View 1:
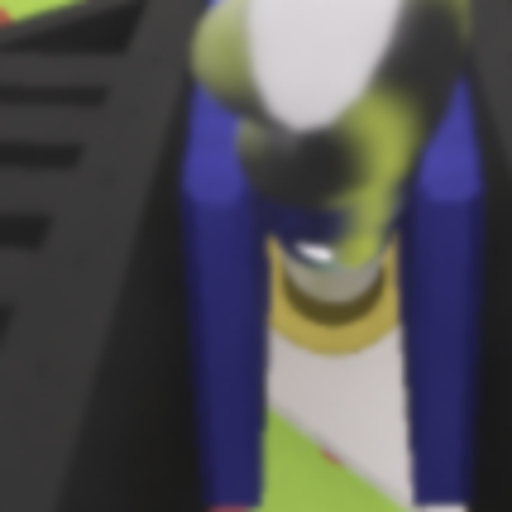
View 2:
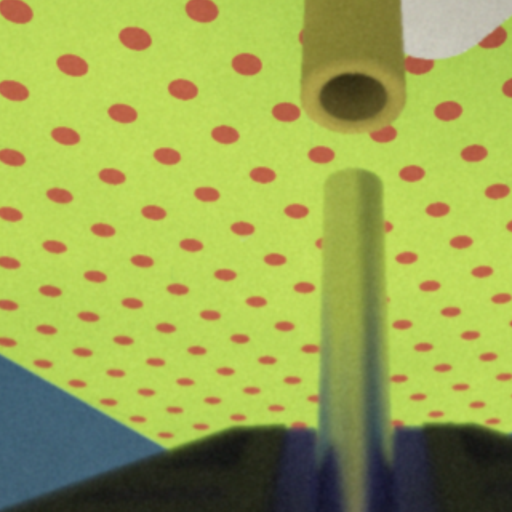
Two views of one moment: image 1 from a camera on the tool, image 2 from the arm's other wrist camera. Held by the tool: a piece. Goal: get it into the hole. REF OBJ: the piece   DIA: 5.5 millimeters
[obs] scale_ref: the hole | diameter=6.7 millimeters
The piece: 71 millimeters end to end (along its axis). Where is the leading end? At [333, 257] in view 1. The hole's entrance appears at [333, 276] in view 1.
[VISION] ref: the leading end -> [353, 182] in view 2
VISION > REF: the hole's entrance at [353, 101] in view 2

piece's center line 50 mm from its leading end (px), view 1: [332, 142]
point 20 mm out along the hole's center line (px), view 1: [333, 256]
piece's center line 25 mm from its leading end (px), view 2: [354, 446]
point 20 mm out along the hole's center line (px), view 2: [354, 272]
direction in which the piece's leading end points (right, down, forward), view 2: [-0.03, -0.78, 0.63]
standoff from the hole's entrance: 9.8 mm
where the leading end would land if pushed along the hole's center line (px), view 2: [353, 106]
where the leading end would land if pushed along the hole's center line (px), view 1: [333, 266]
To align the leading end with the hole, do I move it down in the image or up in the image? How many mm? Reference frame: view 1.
down, 0.7 mm
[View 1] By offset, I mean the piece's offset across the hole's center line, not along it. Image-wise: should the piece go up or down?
Down
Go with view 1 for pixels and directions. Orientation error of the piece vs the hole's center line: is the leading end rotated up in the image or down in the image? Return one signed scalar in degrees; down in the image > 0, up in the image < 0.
0
